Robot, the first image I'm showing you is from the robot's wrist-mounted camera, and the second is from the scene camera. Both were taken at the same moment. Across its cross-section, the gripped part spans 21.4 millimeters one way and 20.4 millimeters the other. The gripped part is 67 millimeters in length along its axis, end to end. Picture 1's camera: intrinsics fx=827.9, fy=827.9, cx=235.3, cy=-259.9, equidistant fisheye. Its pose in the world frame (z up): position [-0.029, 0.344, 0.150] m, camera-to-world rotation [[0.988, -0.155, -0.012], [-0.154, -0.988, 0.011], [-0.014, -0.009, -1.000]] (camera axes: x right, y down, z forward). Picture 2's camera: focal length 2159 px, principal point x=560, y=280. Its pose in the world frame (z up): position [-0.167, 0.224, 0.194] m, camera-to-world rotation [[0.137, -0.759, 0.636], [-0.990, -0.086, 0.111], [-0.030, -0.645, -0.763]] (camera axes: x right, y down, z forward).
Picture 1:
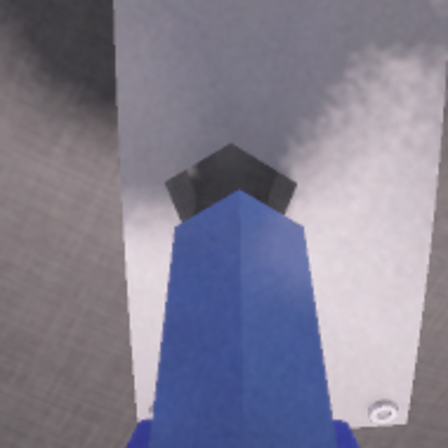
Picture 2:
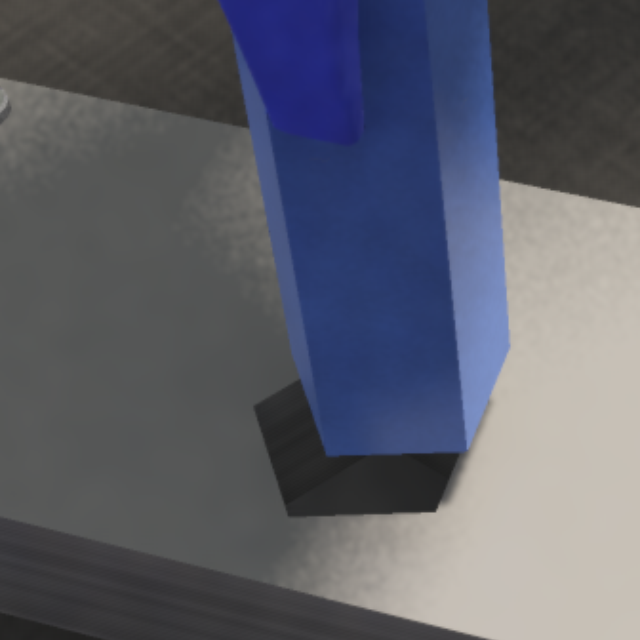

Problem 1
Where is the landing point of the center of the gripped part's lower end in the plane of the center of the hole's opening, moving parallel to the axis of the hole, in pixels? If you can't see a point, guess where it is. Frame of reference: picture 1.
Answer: x=239, y=219

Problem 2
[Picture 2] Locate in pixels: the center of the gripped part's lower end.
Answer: x=399, y=378

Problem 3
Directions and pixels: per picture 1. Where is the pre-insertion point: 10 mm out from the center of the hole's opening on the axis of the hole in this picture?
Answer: x=229, y=231

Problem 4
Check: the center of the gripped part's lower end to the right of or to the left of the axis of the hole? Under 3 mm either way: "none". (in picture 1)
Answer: none

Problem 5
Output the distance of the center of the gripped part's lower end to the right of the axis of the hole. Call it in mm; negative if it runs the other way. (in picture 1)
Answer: +1.6

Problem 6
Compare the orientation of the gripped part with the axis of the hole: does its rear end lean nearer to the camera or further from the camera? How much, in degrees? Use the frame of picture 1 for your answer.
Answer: 0°

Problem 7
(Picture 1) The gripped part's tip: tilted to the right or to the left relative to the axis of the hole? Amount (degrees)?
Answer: 1° left

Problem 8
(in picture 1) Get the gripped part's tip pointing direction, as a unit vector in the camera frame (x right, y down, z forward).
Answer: [0.00, 0.01, 1.00]

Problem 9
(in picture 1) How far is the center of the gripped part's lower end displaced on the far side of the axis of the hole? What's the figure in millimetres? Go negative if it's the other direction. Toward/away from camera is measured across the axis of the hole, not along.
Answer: +3.8

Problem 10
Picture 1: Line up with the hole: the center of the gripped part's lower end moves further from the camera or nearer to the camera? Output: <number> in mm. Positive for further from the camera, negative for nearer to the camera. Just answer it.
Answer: -3.8

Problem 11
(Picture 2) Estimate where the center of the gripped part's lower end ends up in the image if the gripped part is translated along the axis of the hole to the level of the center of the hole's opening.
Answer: x=407, y=428

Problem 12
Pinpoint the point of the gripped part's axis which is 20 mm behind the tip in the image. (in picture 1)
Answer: x=240, y=315

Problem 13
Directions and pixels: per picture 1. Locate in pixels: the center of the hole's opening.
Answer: x=230, y=201

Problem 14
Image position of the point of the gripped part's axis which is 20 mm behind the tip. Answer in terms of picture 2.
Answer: x=382, y=239

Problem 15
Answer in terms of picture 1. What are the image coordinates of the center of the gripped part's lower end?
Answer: x=239, y=244

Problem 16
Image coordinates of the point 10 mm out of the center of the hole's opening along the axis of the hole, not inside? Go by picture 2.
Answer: x=355, y=371

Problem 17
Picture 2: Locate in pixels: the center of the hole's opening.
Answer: x=366, y=432
